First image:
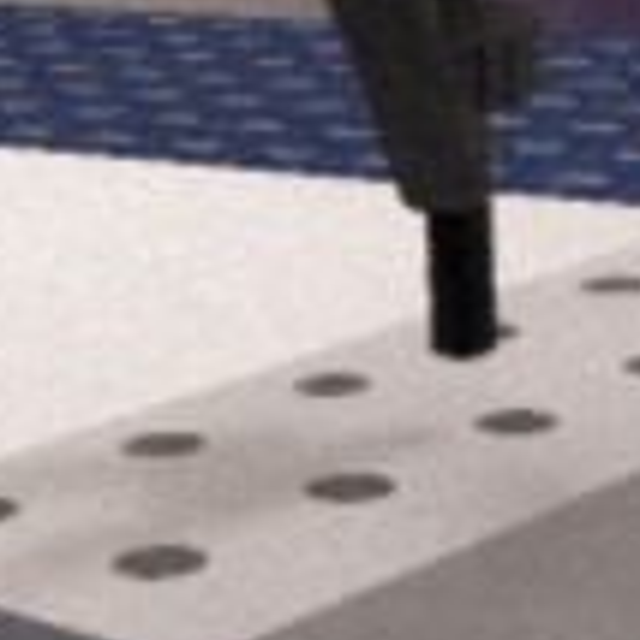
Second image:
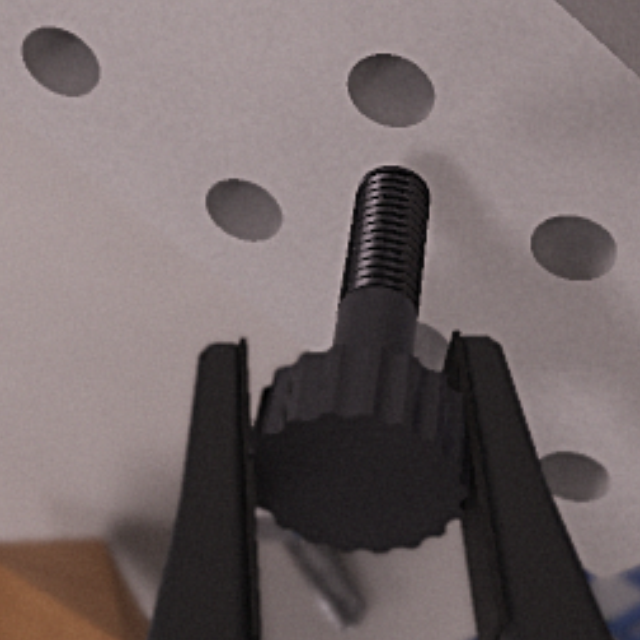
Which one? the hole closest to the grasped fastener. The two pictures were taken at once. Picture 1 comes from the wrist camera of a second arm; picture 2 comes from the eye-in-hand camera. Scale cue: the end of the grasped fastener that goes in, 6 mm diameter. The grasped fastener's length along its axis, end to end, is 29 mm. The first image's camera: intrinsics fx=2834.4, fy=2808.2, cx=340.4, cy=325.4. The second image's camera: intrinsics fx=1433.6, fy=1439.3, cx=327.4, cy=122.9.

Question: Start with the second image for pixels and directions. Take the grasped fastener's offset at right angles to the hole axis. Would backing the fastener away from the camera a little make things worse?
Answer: Yes
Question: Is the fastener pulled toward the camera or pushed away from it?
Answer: pushed
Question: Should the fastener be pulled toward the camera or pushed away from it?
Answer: pulled
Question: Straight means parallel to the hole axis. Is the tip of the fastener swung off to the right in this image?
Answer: No.
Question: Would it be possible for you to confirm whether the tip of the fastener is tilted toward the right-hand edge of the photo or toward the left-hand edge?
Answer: It is tilted toward the left-hand edge.
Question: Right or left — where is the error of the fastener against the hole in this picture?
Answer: Right
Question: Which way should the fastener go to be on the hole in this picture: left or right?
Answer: left
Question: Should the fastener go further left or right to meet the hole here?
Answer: left
